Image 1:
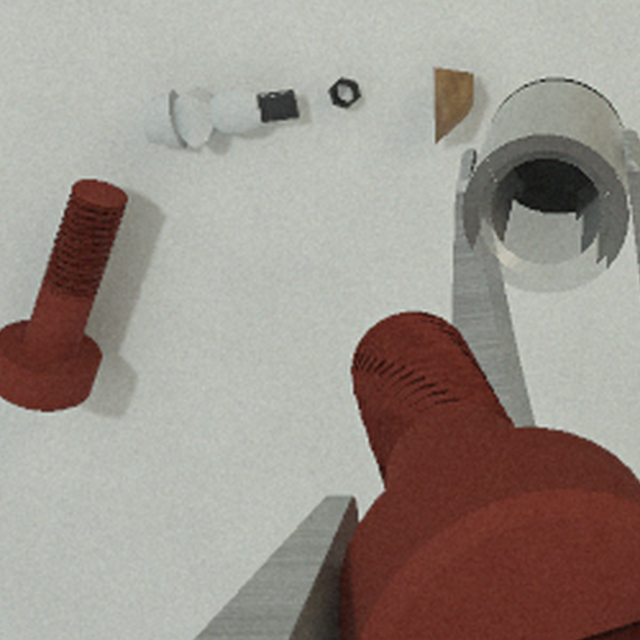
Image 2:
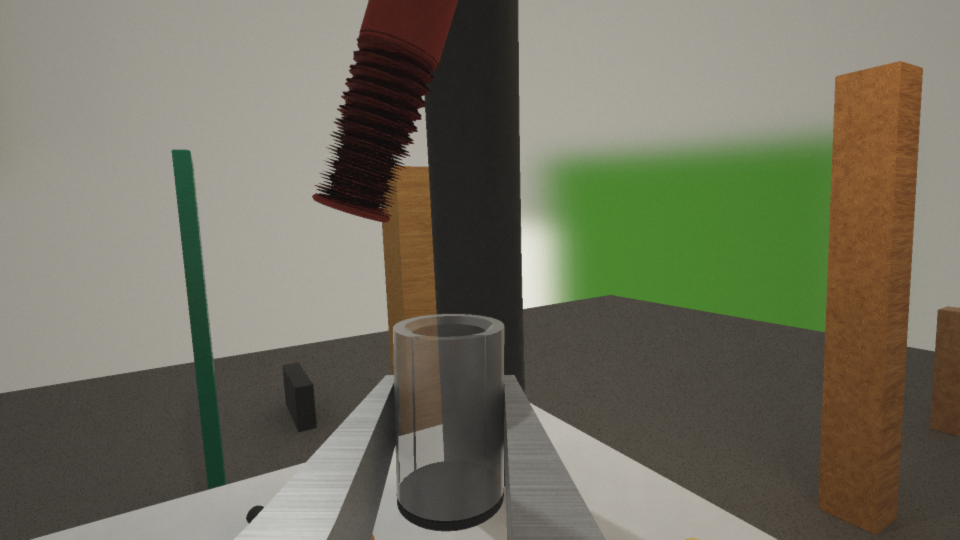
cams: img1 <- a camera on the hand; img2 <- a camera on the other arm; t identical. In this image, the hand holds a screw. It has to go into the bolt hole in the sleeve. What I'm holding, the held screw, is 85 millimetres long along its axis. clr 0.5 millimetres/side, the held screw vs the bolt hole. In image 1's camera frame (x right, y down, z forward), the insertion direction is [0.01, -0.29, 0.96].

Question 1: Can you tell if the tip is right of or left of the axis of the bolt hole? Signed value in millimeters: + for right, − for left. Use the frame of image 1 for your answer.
-16.1
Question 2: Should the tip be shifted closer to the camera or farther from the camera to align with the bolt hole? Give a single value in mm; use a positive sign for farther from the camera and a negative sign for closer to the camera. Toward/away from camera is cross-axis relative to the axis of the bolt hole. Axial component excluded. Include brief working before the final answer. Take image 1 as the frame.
Image 1: tip at (409, 365), bolt hole at (545, 215)
Image 2: tip at (351, 211), bolt hole at (449, 325)
Let g be the gap along the axis, d the offset away from image 1's camera, and s the offset to the right in image 1
s ≈ -16.1 mm
In image 1 it looks 27.9 mm out along the axis: 0.31 g + 0.94 d + 0.11 s = 27.9
In image 2 it looks 28.7 mm out along the axis: 0.97 g - 0.2 d - 0.11 s = 28.7
Solving: g = 32.1 mm, d = 21.0 mm
Answer: -21.0
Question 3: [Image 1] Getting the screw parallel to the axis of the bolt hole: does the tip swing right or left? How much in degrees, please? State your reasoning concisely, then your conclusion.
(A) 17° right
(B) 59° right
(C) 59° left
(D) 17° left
Tip at (409, 365)
50 mm back along its center line: (473, 508)
If it were straight, that would be at (347, 534)
The difference has a component of 114.2 px right
At about 7.94 px/mm, that's 114.2 / 7.94 = 14.4 mm
Its tail end leans asin(14.4 / 50) = 17° that way, so its tip points left
Answer: A
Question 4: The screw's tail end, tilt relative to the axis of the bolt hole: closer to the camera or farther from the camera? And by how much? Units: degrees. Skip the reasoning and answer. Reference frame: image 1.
closer, 8°
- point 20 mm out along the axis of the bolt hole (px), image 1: (540, 251)
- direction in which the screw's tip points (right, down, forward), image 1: [-0.30, -0.23, 0.92]
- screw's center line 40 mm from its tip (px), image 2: (398, 52)
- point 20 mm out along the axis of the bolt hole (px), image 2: (448, 254)
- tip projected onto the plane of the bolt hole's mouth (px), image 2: (355, 337)
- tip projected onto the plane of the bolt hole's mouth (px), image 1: (435, 293)
